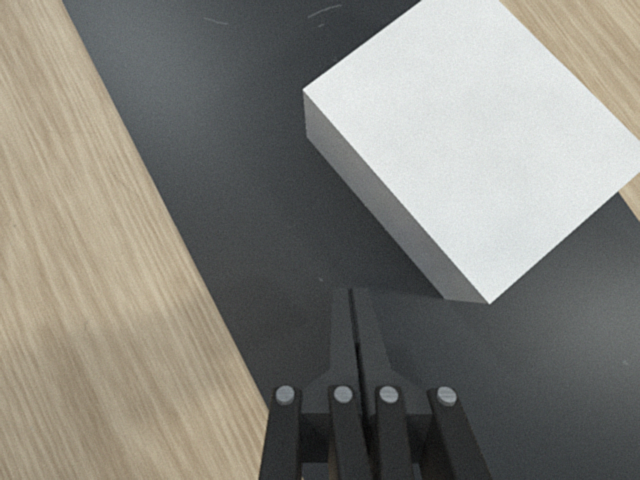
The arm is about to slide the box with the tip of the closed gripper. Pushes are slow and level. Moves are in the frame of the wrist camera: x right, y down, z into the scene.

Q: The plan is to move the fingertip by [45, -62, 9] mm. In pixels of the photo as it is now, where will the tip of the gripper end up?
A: [447, 165]

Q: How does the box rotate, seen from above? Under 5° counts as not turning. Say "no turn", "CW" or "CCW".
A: no turn

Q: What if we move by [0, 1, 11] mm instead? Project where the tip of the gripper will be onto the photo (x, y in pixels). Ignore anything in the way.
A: [347, 306]
